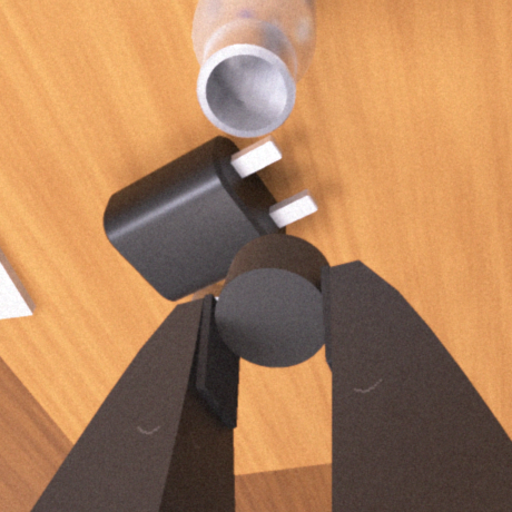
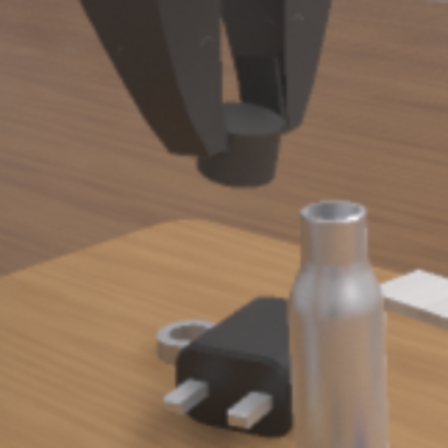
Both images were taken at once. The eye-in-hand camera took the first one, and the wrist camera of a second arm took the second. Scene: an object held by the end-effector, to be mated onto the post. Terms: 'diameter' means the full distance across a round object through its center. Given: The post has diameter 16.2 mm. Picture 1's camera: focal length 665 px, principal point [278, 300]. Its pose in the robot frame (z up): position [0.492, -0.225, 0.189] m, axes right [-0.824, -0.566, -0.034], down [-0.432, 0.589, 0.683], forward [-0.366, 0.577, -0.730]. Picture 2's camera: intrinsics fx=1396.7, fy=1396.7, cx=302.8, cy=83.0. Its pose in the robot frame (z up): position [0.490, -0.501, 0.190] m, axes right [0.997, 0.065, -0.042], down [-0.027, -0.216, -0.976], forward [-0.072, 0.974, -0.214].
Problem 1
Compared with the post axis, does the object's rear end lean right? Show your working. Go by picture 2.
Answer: Leading end at [235, 170]
10 mm back along its center line: [240, 135]
If it were straight, that would be at [233, 133]
The difference has a component of 7.0 px right
At about 3.86 px/mm, that's 7.0 / 3.86 = 1.8 mm
Its rear end leans asin(1.8 / 10) = 10° that way, so its leading end points left
Final answer: Yes

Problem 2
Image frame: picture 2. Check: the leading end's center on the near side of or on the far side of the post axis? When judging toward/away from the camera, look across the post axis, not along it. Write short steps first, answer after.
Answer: Picture 2: leading end at [235, 170], post at [332, 210]
Picture 1: leading end at [281, 281], post at [246, 94]
Let g be the gap along the axis, d the offset away from picture 2's camera, and s the offset to the right in picture 2
s ≈ -23.7 mm
In picture 2 it looks 11.4 mm out along the axis: 0.95 g + 0.3 d + 0.01 s = 11.4
In picture 1 it looks 33.8 mm out along the axis: 0.44 g + 0.85 d - 0.29 s = 33.8
Solving: g = 2.7 mm, d = 30.3 mm
Final answer: Far side

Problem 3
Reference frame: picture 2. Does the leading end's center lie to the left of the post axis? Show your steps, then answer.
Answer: Leading end at [235, 170], post at [332, 210]
Gap along the axis ≈ 2.6 mm
Pushed straight on, it lands at [236, 180]
Its miss has a component of 94.4 px left
Scale that way ≈ 3.98 px/mm
Offset = 94.4 / 3.98 = 23.7 mm
Final answer: Yes

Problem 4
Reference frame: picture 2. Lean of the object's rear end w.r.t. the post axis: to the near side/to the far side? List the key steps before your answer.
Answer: If it were straight, the object would be seen about 74° from end-on
It's seen about 65° from end-on
Its rear end leans 74 - 65 = 9° to the near side, so its leading end points to the far side
Final answer: Near side
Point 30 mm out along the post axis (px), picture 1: [229, 200]
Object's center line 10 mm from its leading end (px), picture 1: [275, 306]
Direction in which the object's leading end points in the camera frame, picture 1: [0.11, -0.49, 0.86]
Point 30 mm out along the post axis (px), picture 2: [327, 89]
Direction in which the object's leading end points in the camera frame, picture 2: [-0.14, 0.92, 0.36]
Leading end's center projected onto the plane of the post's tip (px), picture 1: [281, 272]
